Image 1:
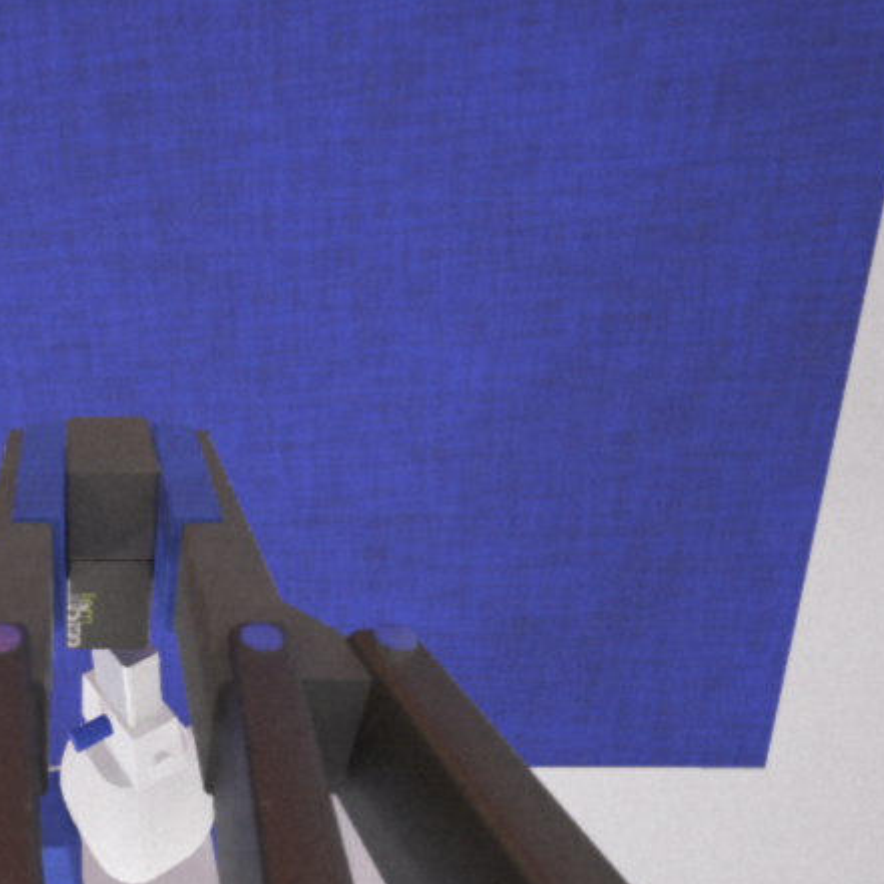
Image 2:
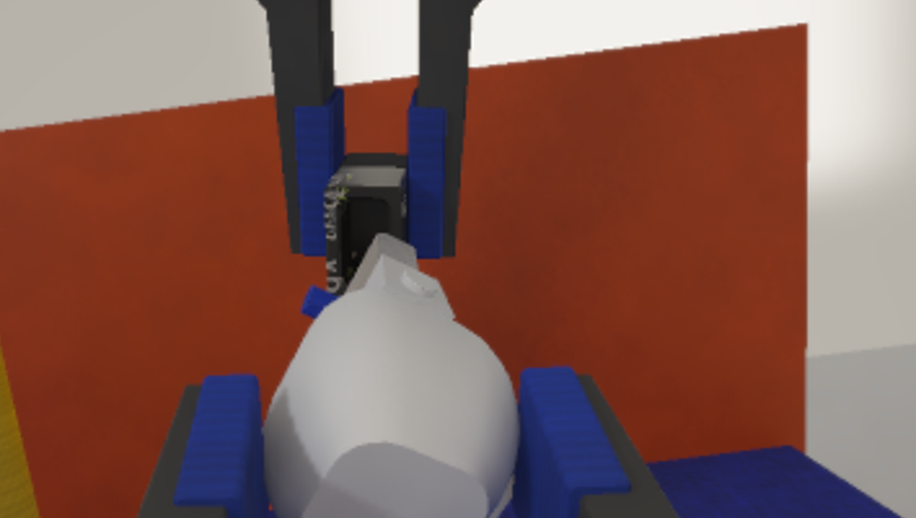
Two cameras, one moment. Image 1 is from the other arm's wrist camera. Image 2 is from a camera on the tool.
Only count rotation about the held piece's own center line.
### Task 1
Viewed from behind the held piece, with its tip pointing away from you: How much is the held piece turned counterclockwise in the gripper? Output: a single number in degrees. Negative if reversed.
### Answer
-27
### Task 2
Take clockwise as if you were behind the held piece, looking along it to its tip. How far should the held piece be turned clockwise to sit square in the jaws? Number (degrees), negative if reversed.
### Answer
-27
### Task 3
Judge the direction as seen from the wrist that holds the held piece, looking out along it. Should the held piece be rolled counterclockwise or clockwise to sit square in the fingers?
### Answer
Counterclockwise
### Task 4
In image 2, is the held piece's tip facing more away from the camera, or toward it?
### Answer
Away
